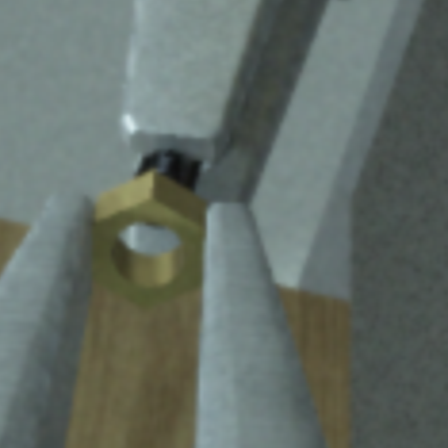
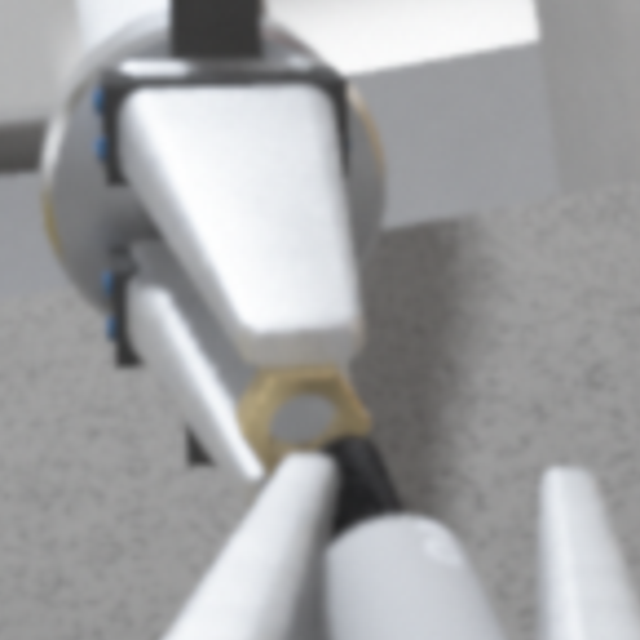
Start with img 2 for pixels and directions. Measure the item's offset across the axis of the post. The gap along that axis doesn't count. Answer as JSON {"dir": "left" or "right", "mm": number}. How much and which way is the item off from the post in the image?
{"dir": "left", "mm": 2.6}

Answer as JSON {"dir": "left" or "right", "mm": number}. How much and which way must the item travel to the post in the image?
{"dir": "right", "mm": 2.6}

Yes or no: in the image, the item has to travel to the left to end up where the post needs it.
No

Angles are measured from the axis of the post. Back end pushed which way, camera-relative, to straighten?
Toward the camera.
